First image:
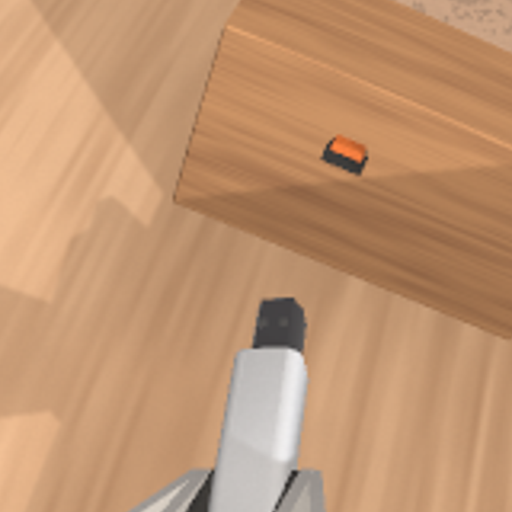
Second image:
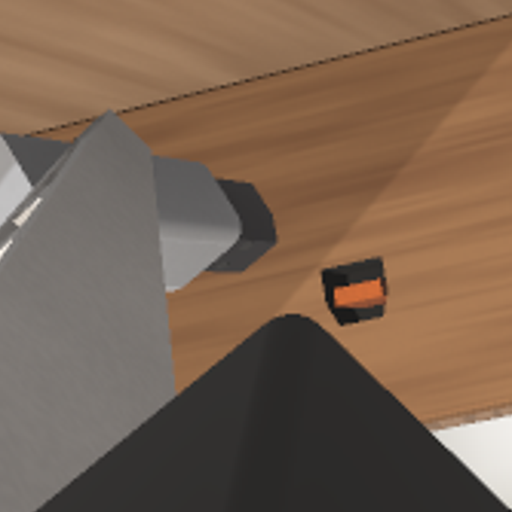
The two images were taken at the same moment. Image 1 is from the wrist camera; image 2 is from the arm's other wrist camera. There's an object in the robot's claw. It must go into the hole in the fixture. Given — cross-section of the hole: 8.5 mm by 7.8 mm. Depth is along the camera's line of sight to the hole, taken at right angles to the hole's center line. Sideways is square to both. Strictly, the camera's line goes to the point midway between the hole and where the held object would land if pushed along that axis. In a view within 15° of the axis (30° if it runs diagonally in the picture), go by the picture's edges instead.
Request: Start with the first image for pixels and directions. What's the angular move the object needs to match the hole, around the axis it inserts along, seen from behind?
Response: 24 degrees clockwise
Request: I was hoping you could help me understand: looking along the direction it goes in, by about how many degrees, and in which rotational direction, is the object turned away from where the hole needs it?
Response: 24° counterclockwise
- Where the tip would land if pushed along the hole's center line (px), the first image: (338, 172)
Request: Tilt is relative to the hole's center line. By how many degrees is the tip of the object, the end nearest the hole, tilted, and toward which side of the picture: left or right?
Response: 9° to the left
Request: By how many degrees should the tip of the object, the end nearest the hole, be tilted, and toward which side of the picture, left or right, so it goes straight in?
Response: 9° to the right
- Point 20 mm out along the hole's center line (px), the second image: (307, 285)
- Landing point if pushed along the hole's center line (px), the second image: (348, 253)
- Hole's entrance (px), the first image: (346, 154)
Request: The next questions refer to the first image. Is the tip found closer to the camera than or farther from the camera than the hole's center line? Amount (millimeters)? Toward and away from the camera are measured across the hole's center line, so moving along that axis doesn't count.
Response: Farther, 5 mm
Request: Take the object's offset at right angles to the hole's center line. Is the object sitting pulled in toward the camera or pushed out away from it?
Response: Pushed out away from the camera, 5 mm.
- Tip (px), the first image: (281, 311)
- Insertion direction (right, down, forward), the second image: [0.23, 0.15, 0.96]
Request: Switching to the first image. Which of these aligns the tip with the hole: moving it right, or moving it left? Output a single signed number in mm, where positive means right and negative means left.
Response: 0
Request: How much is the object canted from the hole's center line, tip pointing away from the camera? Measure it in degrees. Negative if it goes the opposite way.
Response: -1
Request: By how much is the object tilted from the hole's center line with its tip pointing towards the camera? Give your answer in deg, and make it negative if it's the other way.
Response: 1
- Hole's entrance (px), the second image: (356, 292)
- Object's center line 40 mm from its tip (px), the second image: (21, 211)
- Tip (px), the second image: (243, 231)
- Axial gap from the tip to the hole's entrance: 39 mm
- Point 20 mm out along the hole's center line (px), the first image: (318, 220)
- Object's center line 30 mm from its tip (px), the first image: (258, 456)
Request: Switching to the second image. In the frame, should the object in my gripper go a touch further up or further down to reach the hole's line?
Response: down
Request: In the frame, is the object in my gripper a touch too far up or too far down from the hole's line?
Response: up
